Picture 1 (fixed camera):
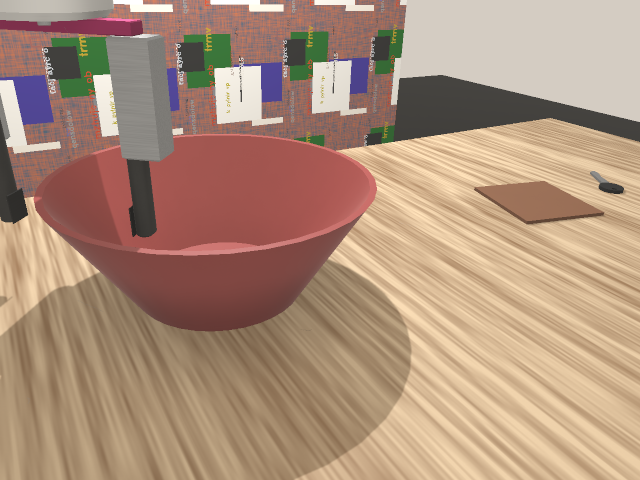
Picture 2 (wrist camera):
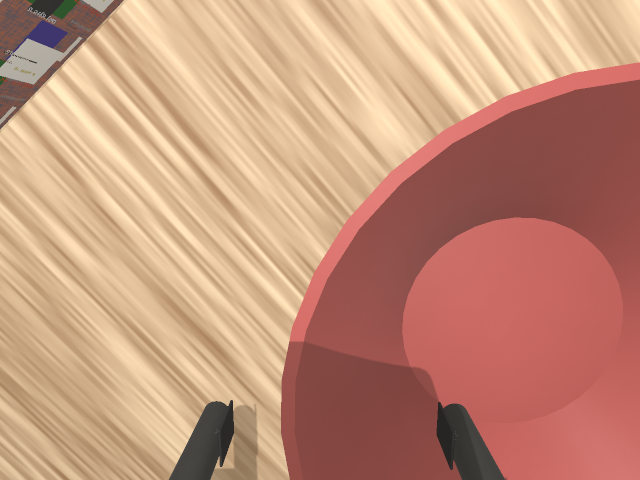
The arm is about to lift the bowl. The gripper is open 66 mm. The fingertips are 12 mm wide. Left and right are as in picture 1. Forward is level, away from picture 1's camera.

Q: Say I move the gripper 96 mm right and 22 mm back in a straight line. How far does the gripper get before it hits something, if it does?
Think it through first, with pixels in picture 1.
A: Path of the gripper's tip: (78, 225) to (258, 250)
Height above the table: 37 mm to 37 mm
After 22 mm, a finger hits the bowl at (48, 176).
Answer: About 22 mm
